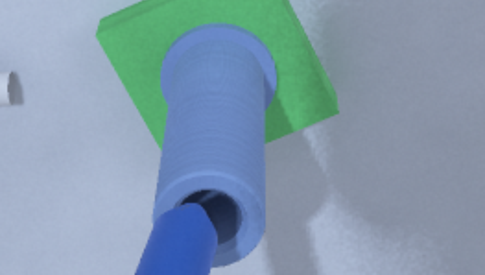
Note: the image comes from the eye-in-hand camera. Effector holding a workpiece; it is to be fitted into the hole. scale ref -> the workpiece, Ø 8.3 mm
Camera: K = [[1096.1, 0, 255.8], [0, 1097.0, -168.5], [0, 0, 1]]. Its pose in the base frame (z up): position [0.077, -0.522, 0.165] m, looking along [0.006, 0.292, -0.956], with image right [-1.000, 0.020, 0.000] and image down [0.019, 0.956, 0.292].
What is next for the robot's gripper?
Tilt the workpiece's tail end 8.1° to the right and 2.6° away from the viewer, pivoting on its tip. Shift the workpiece 0.2 cm to the right and 0.2 cm away from the viewer. Then push it straight in.
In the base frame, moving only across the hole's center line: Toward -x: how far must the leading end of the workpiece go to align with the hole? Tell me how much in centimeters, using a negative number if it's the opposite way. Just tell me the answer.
0.2
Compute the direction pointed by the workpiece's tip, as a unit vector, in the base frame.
[-0.14, 0.06, -0.99]
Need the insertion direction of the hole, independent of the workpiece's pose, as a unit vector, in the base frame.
[0.00, 0.00, -1.00]
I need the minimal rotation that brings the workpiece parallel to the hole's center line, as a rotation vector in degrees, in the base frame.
[-3, -8, 0]
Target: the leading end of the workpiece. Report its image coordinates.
x=192, y=214
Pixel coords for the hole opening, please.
x=208, y=222
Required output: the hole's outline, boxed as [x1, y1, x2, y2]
[175, 193, 242, 250]
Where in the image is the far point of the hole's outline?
x=206, y=249
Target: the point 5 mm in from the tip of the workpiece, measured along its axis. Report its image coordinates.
x=184, y=238
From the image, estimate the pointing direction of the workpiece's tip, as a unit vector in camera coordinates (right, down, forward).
[0.14, -0.24, 0.96]
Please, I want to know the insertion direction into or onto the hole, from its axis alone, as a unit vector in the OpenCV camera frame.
[0.00, -0.29, 0.96]
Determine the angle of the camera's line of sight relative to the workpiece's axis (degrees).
34.7°
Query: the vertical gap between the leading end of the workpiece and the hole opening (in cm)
0.1 cm
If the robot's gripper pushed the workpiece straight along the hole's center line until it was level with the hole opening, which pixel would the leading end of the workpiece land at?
x=193, y=207
